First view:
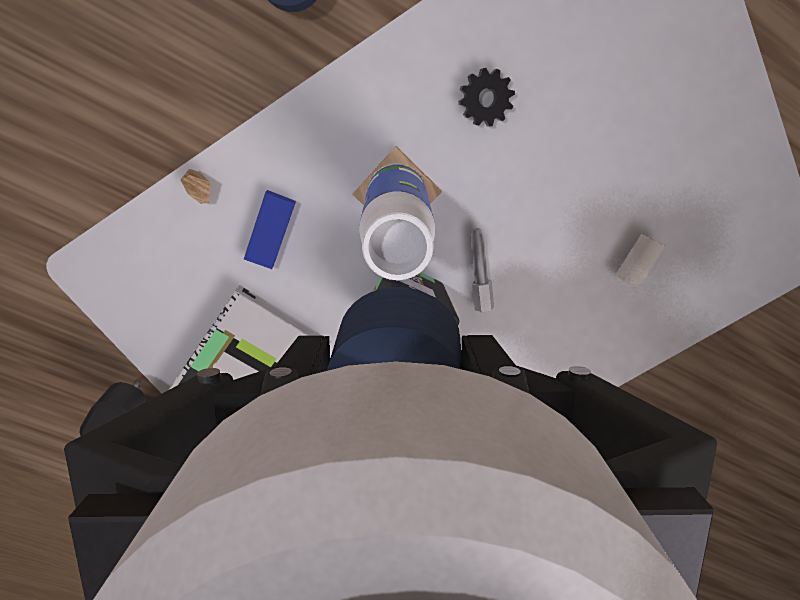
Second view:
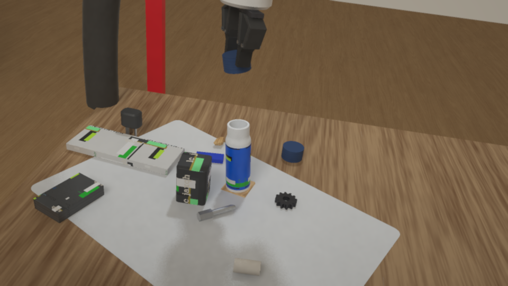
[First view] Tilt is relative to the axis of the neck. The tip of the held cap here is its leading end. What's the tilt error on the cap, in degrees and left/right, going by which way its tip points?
4° right
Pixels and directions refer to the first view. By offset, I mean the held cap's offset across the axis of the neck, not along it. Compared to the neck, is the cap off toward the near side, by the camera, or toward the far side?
Toward the far side, 1.4 mm.
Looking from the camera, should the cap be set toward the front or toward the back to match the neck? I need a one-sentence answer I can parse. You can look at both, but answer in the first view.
It should be set toward the front.
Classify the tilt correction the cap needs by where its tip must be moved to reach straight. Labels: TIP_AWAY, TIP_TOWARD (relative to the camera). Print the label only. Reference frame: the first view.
TIP_AWAY
